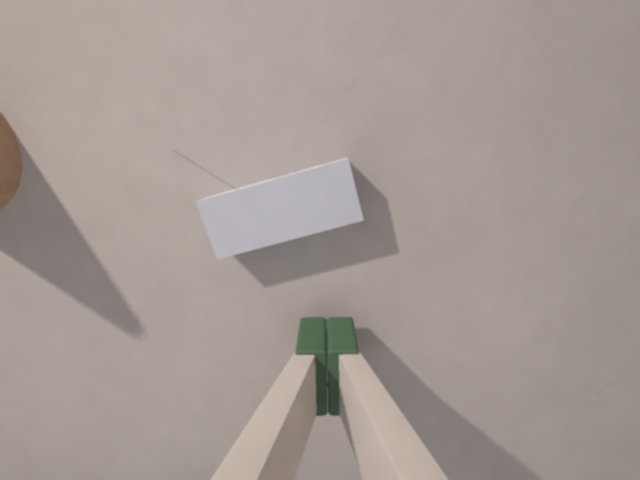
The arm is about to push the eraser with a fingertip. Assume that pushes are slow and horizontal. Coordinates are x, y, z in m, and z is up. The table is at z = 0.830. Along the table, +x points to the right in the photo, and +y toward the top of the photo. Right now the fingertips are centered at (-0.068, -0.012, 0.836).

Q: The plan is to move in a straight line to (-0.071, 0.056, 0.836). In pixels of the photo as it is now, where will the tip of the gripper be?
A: (320, 180)

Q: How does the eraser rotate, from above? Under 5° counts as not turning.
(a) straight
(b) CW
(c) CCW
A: c

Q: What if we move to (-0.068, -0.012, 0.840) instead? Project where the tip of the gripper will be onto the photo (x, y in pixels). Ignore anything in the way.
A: (327, 351)

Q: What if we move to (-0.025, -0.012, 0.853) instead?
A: (444, 373)

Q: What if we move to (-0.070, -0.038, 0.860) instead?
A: (321, 447)

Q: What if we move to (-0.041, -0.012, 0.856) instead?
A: (402, 378)
